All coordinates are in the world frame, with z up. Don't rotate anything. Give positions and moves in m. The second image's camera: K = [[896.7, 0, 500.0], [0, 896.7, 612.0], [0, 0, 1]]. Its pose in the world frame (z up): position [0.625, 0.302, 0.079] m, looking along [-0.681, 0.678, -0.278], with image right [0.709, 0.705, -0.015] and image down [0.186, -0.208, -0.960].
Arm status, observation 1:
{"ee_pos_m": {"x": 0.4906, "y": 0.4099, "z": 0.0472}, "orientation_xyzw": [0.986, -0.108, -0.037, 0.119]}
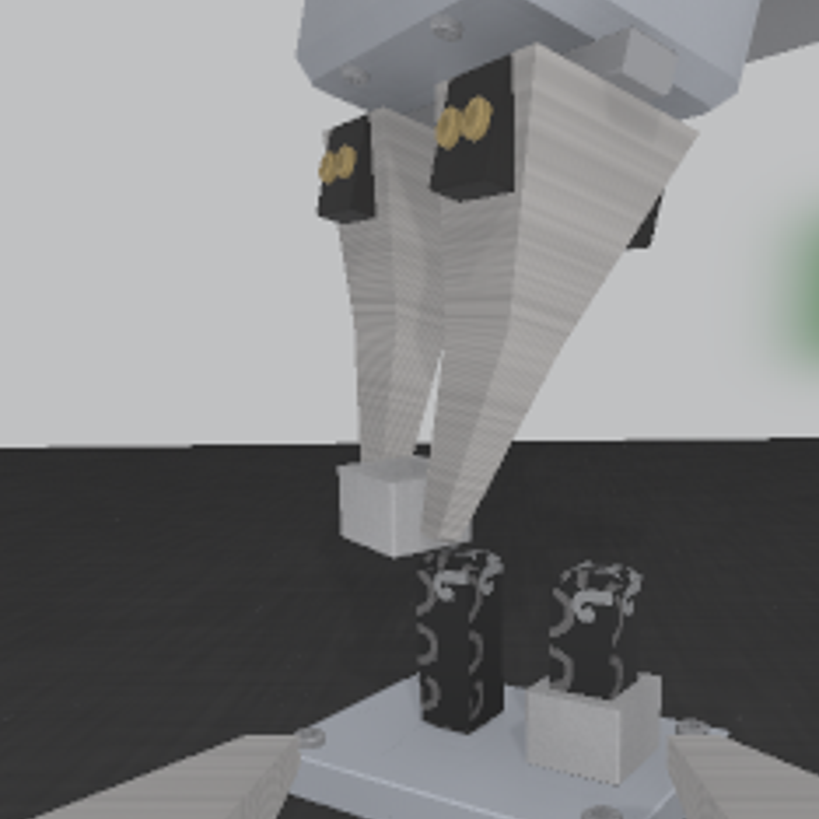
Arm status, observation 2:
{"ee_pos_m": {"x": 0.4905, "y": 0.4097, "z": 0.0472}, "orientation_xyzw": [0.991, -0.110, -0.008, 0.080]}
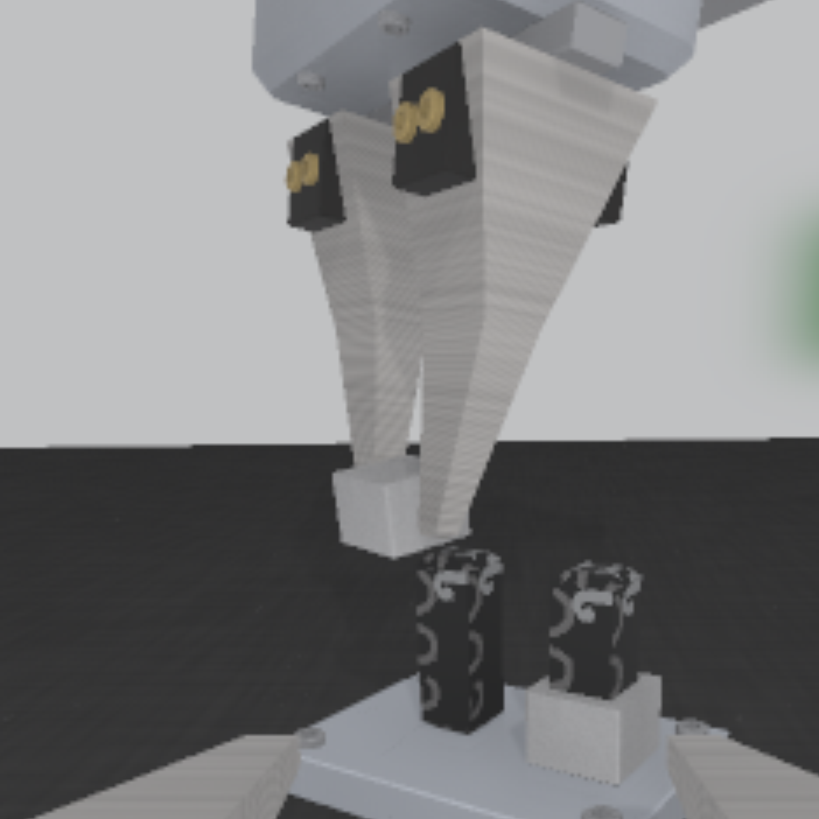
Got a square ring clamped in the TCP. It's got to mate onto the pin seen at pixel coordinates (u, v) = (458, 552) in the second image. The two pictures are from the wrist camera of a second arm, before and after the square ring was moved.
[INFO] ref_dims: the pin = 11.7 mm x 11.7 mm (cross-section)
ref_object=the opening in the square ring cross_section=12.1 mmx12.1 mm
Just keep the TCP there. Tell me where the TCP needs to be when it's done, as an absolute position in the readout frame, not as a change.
{"x": 0.4905, "y": 0.4097, "z": 0.0472}
